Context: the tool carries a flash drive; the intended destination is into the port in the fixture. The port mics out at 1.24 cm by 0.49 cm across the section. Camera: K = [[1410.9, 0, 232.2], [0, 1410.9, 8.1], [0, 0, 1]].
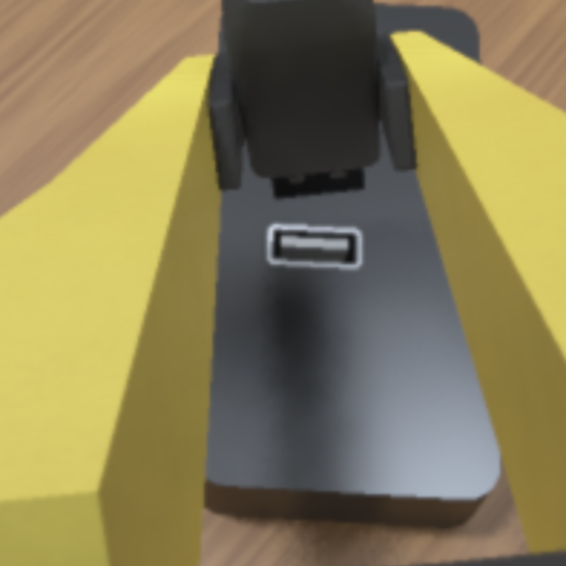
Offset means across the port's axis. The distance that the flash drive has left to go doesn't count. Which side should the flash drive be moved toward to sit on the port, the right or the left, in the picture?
right

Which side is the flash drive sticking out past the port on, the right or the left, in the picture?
left

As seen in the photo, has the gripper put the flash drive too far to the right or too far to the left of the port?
It has put it too far to the left.

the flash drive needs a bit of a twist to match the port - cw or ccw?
cw

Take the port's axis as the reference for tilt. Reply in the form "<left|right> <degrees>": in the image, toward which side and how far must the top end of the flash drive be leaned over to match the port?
right 7
